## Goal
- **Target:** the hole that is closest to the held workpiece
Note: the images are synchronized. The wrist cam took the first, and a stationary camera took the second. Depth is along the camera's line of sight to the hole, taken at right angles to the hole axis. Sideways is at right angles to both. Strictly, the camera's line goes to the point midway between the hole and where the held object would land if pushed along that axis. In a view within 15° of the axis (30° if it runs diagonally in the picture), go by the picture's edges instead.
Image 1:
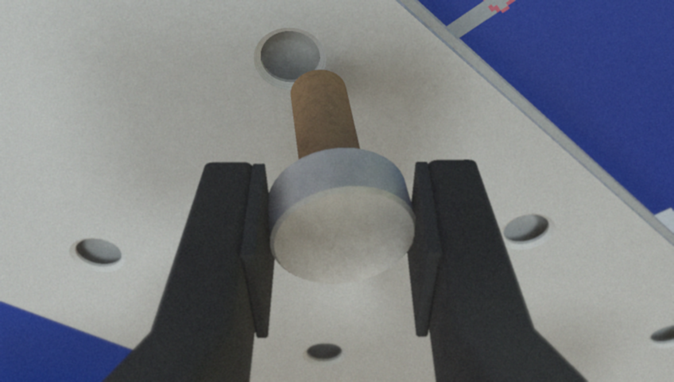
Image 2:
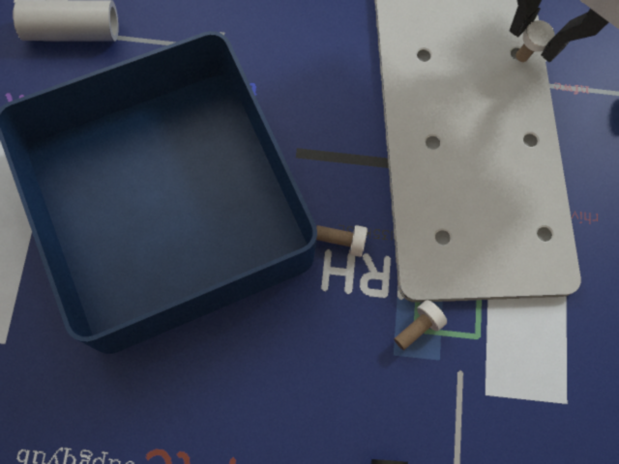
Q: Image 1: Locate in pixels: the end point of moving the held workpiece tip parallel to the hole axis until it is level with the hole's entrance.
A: (318, 75)
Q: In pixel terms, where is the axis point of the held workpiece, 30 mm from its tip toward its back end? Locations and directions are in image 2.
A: (539, 35)
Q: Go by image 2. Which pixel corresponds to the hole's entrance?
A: (517, 53)
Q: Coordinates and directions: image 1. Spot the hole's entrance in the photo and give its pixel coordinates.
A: (290, 60)
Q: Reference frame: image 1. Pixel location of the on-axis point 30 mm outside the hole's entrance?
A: (285, 183)
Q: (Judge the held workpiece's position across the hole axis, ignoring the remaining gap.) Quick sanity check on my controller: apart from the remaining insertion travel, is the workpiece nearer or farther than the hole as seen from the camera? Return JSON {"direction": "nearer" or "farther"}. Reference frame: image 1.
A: {"direction": "farther"}
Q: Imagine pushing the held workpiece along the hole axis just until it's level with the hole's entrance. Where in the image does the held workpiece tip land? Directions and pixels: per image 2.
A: (519, 60)
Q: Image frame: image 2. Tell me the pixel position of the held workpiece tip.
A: (522, 56)
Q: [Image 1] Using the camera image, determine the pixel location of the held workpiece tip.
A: (318, 93)
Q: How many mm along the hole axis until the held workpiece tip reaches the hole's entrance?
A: 5 mm
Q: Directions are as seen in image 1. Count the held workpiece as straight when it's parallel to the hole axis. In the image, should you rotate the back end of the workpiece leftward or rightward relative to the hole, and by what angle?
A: Leftward, 5°
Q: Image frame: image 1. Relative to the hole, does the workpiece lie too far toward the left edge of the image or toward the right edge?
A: It lies too far toward the right edge.
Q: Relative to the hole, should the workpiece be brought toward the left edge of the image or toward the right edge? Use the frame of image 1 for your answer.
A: It should be brought toward the left edge.
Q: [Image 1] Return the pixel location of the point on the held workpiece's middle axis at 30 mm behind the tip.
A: (342, 227)
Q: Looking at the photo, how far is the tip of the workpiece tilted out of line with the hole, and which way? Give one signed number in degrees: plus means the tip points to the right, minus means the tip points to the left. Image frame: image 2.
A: -5°
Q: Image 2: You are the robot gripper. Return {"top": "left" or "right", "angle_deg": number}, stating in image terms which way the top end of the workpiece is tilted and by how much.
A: {"top": "right", "angle_deg": 5}
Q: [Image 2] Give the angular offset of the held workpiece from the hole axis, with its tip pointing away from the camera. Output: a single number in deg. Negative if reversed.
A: 2
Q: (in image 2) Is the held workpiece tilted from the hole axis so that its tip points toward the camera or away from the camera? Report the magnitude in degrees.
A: away, 2°
